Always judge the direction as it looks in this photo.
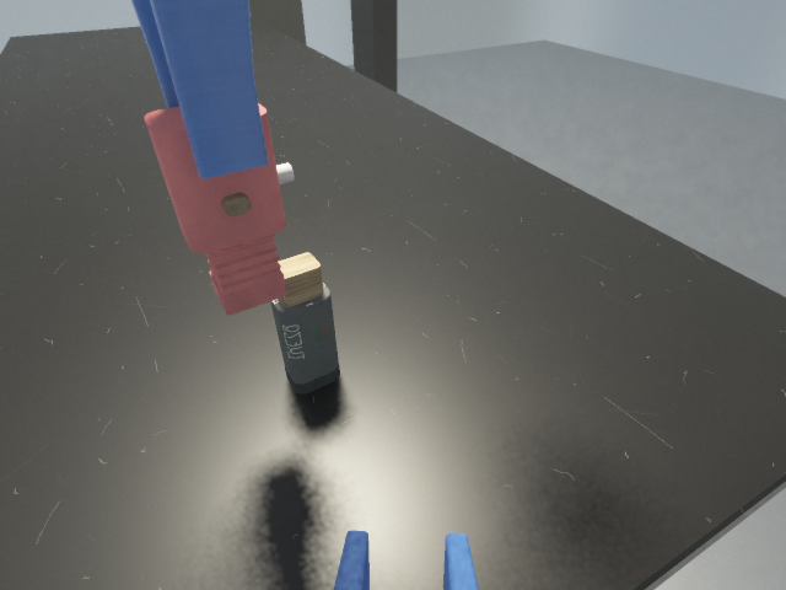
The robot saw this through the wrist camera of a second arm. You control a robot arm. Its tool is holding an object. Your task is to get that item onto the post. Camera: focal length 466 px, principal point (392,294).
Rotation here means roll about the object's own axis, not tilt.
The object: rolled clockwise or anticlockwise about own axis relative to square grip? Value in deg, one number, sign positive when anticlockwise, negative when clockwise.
0.0

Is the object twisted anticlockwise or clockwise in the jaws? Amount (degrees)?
0.0 deg
